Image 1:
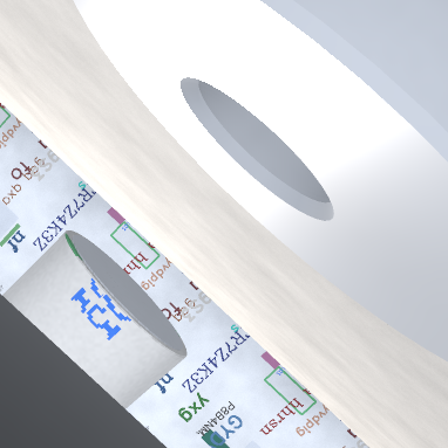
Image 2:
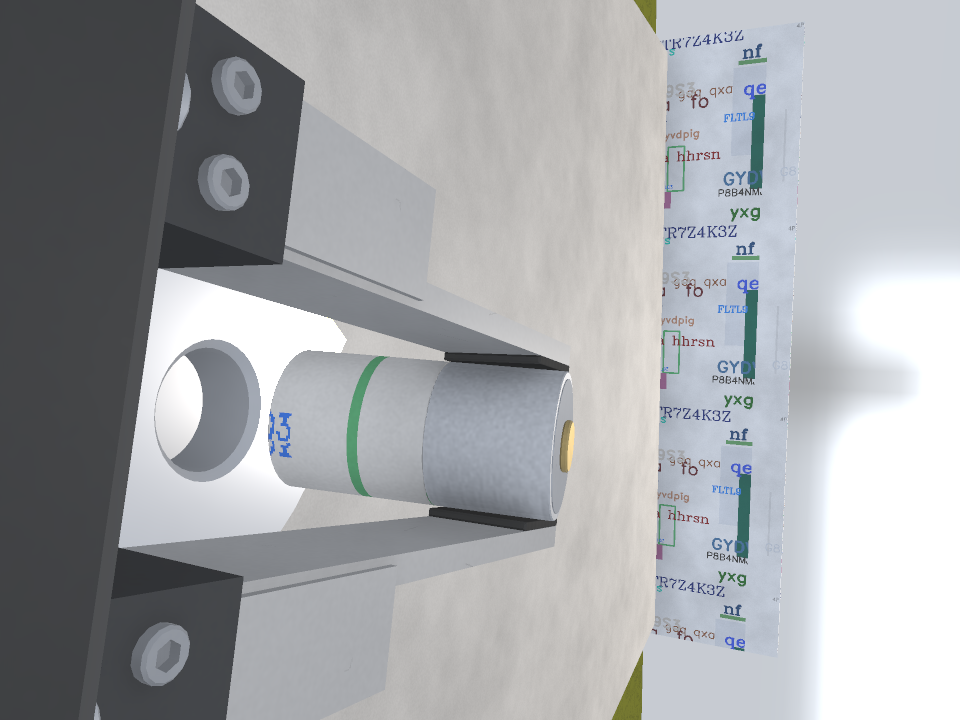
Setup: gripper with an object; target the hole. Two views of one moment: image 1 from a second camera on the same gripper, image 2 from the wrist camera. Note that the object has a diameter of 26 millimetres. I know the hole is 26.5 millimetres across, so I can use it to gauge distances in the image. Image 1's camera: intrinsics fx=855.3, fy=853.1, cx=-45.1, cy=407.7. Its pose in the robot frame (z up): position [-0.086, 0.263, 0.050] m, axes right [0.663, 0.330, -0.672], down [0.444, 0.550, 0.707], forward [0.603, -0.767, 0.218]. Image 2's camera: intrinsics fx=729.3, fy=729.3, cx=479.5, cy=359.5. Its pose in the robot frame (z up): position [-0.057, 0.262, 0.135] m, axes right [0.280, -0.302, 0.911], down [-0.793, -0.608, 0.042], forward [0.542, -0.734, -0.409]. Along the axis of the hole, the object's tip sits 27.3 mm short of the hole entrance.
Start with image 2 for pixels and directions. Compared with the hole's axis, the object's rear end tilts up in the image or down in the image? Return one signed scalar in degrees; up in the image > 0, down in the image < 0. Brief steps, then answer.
Tip at (302, 417)
50 mm back along its center line: (563, 445)
If it were straight, that would be at (552, 440)
The difference has a component of 4.4 px down in the image
At about 5.98 px/mm, that's 4.4 / 5.98 = 0.7 mm
Its rear end leans asin(0.7 / 50) = 1° that way, so its tip points up in the image
=> -1
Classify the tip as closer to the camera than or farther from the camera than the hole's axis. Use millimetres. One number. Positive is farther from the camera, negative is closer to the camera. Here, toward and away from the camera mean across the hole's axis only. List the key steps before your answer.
Image 2: tip at (302, 417), hole at (212, 410)
Image 1: tip at (128, 291), hole at (254, 150)
Let g be the gap along the axis, d the offset away from image 2's camera, and s the offset downward in image 2
s ≈ -0.2 mm
In image 2 it looks 16.2 mm out along the axis: 0.72 g + 0.69 d = 16.2
In image 1 it looks 25.7 mm out along the axis: 0.98 g + 0.21 d - 0.04 s = 25.7
Solving: g = 27.3 mm, d = -5.0 mm
=> -5.0
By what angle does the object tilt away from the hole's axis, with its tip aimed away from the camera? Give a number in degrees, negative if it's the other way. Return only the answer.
-10
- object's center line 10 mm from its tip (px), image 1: (80, 336)
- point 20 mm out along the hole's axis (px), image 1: (157, 251)
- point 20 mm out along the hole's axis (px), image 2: (288, 417)
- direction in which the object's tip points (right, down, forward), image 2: [-0.97, -0.08, 0.24]
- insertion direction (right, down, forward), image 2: [-0.91, -0.04, 0.41]
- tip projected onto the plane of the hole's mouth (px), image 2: (194, 407)
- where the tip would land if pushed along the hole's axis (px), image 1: (265, 150)
